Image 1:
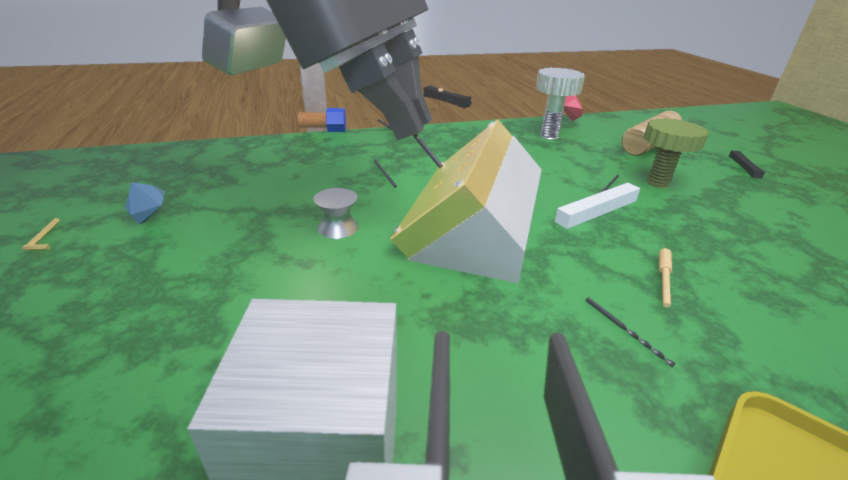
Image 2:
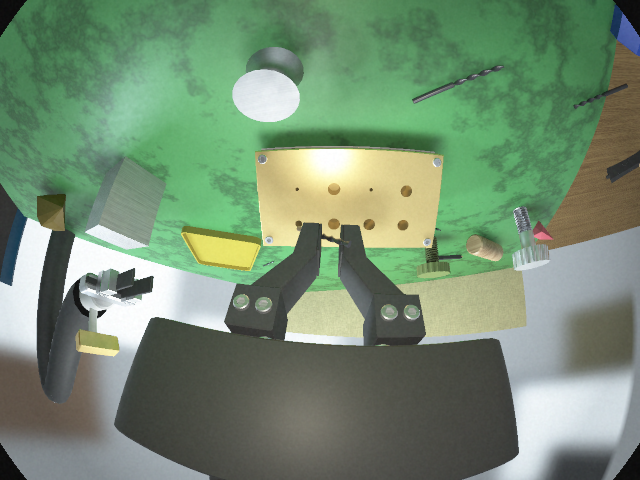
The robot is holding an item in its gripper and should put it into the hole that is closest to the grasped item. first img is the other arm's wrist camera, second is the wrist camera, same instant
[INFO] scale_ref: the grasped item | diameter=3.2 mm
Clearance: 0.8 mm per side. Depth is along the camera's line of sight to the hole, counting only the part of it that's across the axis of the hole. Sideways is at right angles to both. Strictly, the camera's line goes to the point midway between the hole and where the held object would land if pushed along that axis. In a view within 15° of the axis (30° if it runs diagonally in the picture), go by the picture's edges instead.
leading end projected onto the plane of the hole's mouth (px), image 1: [453, 180]
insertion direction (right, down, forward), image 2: [0.06, -0.40, 0.91]
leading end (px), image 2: [298, 228]
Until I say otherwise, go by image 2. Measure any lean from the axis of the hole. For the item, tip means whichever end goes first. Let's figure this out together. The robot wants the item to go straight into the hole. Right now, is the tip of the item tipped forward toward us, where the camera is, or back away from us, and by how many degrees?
Back away from us, 25 degrees.
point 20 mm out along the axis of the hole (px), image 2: [293, 235]
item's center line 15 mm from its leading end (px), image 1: [428, 151]
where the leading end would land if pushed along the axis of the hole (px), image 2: [301, 222]
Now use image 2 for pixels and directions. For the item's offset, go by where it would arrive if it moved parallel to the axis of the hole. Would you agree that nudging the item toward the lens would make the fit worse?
Yes
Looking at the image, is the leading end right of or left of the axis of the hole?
right
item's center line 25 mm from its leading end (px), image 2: [315, 233]
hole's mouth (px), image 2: [298, 223]
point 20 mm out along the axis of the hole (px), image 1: [433, 157]
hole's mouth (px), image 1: [453, 180]
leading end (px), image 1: [441, 166]
